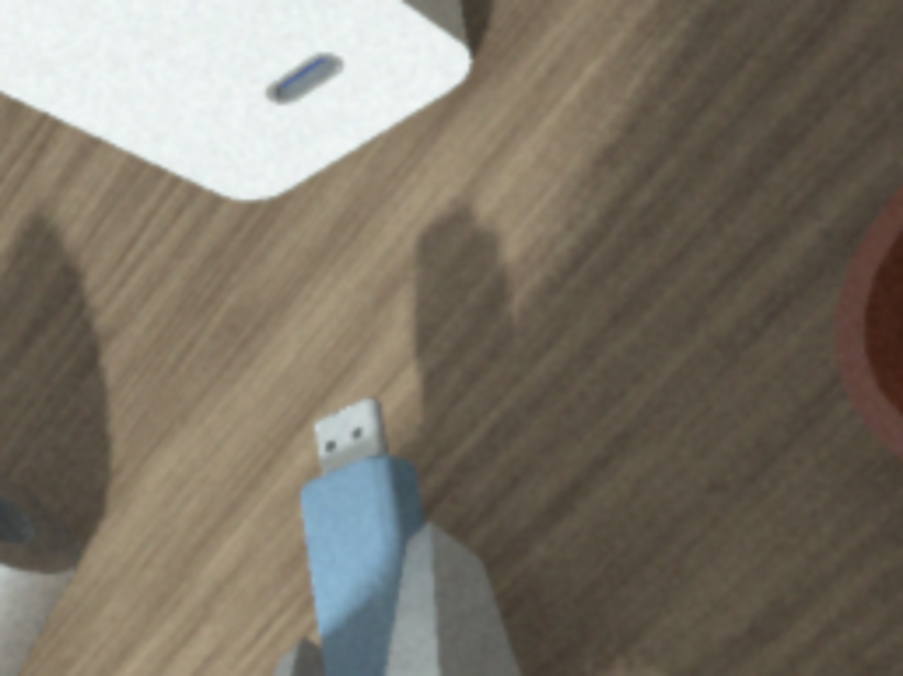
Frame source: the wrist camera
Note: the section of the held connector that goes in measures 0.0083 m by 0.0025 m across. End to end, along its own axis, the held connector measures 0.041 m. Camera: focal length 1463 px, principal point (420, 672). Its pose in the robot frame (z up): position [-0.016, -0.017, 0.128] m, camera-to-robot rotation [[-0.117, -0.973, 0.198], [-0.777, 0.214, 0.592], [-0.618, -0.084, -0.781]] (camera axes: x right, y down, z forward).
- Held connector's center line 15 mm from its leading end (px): (367, 549)
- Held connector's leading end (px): (347, 412)
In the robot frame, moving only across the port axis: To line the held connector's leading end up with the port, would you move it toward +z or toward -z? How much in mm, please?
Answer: 0.9 mm -z
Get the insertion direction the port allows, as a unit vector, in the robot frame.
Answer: [1.00, 0.03, 0.00]
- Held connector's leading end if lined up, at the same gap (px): (352, 414)
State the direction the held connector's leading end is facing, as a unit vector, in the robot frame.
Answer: [1.00, 0.04, 0.00]
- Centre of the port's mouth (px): (304, 78)
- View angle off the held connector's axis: 67°
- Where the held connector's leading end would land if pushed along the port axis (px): (299, 75)
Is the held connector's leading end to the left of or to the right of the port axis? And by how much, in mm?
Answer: 0.5 mm left
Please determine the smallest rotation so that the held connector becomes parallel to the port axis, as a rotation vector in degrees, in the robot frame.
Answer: [0, 0, 0]
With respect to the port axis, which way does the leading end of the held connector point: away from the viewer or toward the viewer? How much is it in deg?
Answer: 0°
